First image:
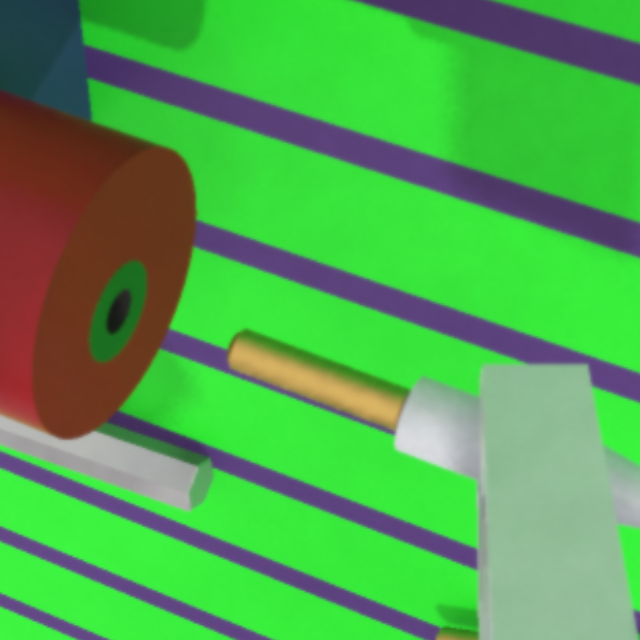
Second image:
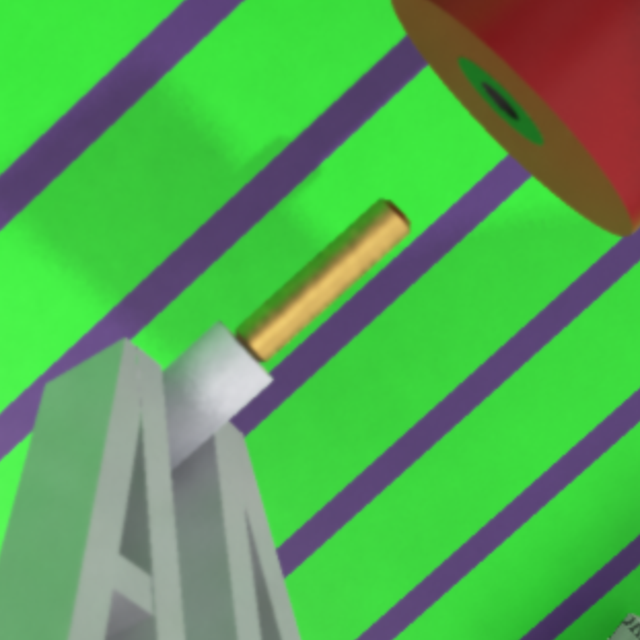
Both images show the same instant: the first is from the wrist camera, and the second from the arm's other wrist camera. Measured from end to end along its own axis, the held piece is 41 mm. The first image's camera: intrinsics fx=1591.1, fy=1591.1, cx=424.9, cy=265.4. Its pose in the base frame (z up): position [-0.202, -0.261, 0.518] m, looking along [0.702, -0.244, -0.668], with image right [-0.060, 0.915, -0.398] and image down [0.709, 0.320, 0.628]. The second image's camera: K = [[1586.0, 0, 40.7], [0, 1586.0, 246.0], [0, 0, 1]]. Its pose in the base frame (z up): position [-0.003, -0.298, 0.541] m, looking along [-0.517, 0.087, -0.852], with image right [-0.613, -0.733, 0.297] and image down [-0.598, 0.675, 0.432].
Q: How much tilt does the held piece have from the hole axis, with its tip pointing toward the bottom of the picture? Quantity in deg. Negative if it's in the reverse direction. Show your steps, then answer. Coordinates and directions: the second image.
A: Tip at (399, 211)
20 mm back along its center line: (229, 364)
If it were straight, that would be at (229, 364)
The difference has a component of 0.0 px toward the top of the picture
At about 11.46 px/mm, that's 0.0 / 11.46 = 0.0 mm
Its tail end leans asin(0.0 / 20) = 0° that way
Answer: 0

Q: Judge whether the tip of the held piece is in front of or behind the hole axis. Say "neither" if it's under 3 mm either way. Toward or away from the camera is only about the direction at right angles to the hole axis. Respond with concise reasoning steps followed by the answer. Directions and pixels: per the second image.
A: The second image: tip at (399, 211), hole at (500, 101)
The first image: tip at (233, 346), hole at (118, 311)
Let g be the gap along the axis, d the offset away from the second image's camera, and s the offset downward in the second image
s ≈ 1.2 mm
In the second image it looks 12.5 mm out along the axis: 0.98 g + 0.18 d = 12.5
In the first image it looks -0.7 mm across the axis (down is positive): -1.0 d + 0.01 s = -0.7
Solving: g = 12.6 mm, d = 0.7 mm
Answer: neither

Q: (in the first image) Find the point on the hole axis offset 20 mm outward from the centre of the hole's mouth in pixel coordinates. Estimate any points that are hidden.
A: (306, 382)

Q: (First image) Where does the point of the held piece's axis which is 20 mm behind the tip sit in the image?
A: (431, 420)

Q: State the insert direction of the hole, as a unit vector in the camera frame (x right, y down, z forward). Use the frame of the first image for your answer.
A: [-0.92, -0.32, 0.24]

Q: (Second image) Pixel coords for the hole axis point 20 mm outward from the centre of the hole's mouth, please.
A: (326, 258)

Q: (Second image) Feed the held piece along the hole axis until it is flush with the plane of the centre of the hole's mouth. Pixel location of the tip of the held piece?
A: (509, 112)

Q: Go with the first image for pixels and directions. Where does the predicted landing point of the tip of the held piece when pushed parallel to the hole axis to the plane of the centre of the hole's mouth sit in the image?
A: (116, 302)
